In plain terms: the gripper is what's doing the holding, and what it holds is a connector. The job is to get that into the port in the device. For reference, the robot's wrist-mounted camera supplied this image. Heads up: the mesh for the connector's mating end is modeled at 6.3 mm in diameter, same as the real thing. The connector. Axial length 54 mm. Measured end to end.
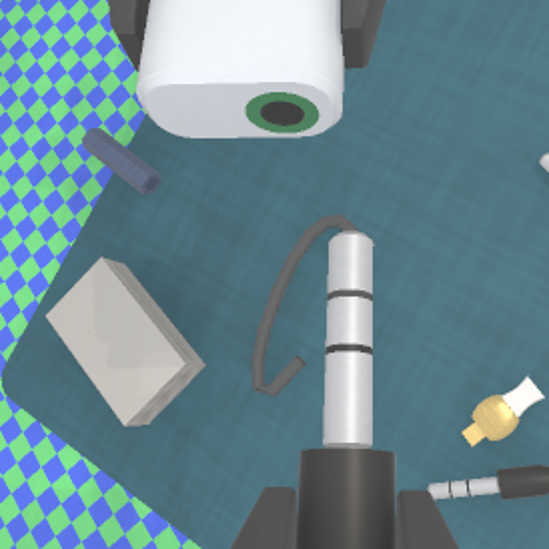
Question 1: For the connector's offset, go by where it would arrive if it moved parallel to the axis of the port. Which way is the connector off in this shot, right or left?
It's off to the right.

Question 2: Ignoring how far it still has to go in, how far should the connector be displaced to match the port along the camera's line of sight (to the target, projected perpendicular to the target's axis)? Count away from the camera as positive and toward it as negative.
+1.6 mm
